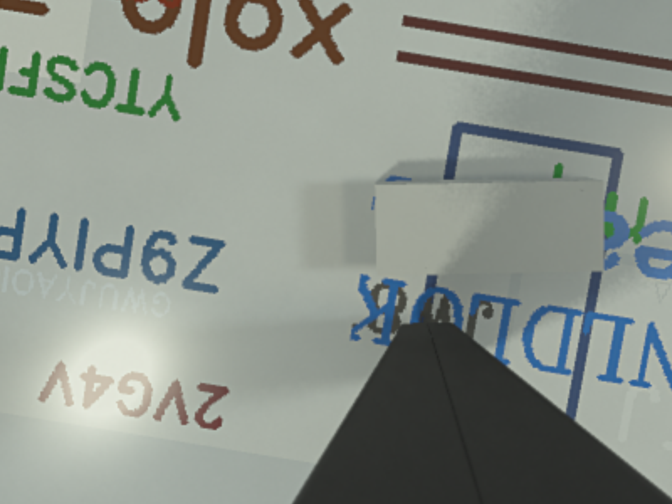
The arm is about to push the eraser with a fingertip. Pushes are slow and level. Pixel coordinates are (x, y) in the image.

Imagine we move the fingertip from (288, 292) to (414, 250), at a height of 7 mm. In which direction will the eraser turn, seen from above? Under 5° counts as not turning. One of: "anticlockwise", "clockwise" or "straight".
straight

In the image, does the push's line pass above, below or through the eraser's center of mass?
Through it

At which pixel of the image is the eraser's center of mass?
(485, 224)

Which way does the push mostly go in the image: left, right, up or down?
right
